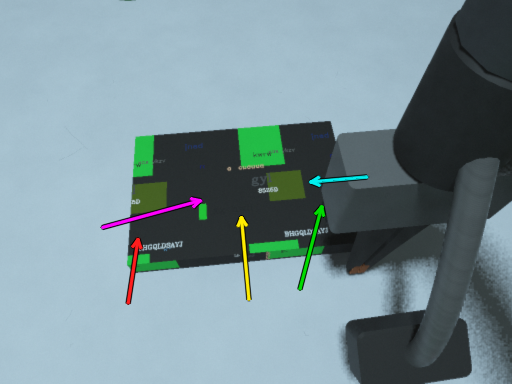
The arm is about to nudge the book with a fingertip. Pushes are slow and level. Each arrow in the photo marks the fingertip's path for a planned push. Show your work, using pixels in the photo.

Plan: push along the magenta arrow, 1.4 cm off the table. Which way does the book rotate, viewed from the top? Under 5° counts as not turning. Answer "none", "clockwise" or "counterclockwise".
Center of mass: [239, 191]
Path: [102, 227] to [200, 200]
The line of the push goes through the center of mass.
That leaves almost no lever to turn it.
Answer: none
